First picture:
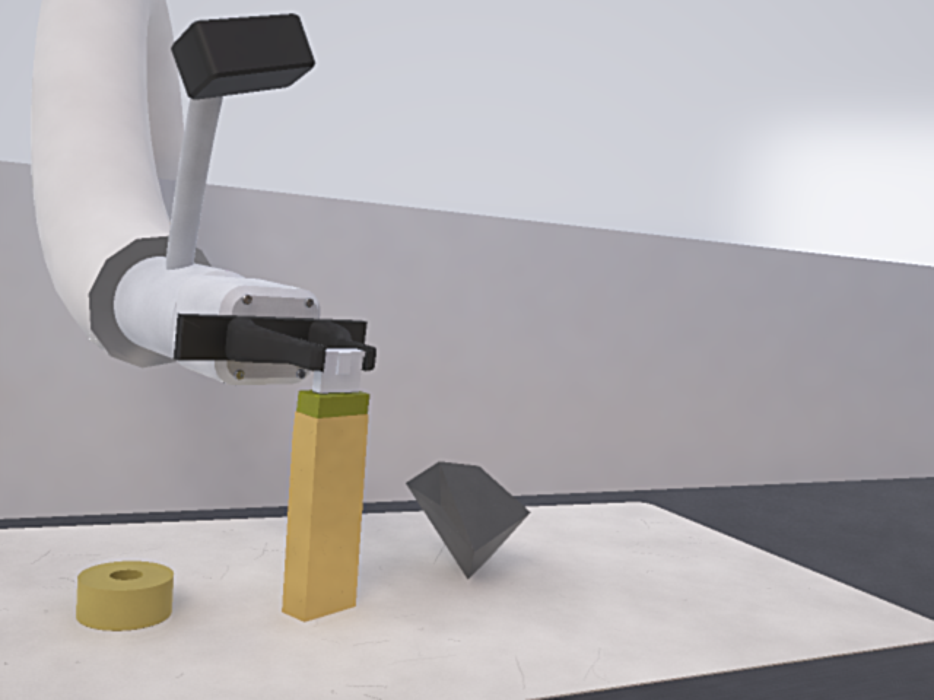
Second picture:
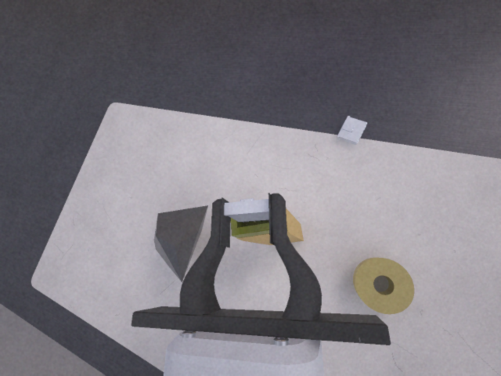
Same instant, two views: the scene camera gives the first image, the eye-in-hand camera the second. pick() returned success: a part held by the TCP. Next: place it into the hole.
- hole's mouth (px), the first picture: [335, 391]
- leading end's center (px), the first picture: [335, 391]
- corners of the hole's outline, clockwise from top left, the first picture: [311, 391], [348, 389], [358, 392], [320, 394]
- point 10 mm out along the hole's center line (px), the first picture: [337, 369]
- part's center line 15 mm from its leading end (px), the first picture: [339, 357]
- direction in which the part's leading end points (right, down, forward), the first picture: [-0.13, 0.98, 0.12]
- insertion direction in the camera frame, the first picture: [-0.13, 0.98, 0.12]
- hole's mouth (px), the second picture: [255, 219]
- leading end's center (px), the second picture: [257, 215]
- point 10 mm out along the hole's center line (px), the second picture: [250, 215]
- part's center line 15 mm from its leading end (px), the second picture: [248, 208]
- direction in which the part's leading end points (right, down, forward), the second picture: [0.31, 0.32, 0.90]
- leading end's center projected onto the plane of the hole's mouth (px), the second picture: [257, 215]
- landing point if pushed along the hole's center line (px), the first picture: [335, 392]
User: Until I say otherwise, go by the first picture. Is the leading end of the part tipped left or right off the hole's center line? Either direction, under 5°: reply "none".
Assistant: none
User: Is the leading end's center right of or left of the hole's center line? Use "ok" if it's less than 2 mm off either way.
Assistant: ok
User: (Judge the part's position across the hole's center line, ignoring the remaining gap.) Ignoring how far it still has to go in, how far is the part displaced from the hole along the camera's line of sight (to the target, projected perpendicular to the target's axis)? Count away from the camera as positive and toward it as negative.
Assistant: -2.0 mm
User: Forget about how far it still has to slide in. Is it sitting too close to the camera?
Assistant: Yes
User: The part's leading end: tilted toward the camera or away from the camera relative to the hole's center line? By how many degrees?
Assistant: 0°
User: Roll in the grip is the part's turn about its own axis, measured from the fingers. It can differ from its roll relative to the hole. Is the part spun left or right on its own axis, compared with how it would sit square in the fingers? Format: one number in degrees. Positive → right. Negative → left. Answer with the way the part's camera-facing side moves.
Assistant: 0
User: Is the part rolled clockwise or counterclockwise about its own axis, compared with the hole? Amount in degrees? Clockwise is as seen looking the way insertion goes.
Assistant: clockwise, 5°
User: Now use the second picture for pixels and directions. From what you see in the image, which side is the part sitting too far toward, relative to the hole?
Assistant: The right
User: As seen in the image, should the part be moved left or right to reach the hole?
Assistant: Left
